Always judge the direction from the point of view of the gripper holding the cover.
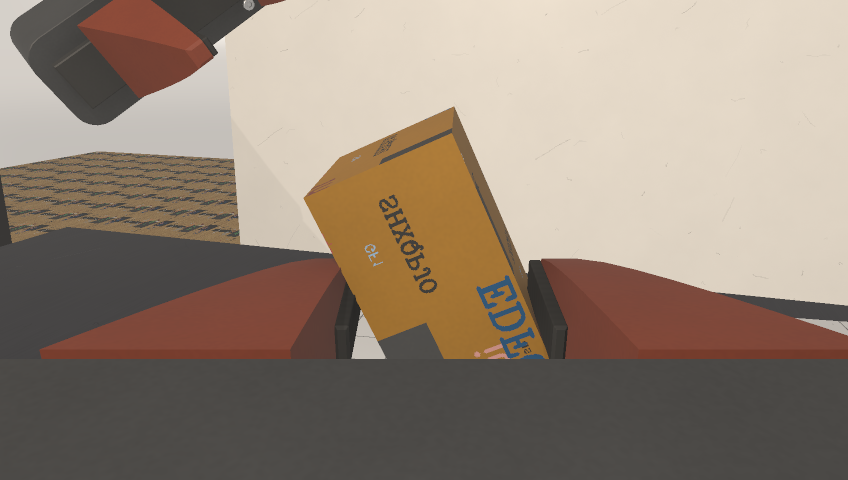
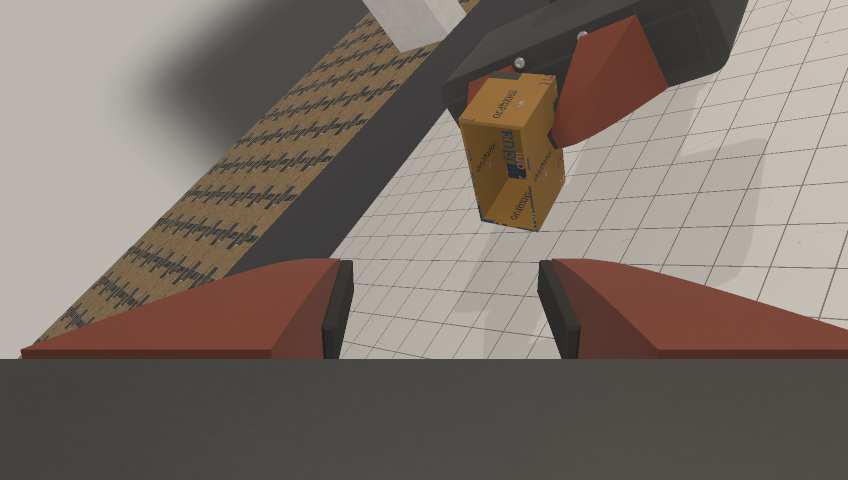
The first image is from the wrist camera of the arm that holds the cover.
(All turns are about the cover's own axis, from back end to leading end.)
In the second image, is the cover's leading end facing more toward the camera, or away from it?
Toward

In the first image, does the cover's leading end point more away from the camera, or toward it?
Away

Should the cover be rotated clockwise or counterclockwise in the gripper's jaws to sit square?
Clockwise
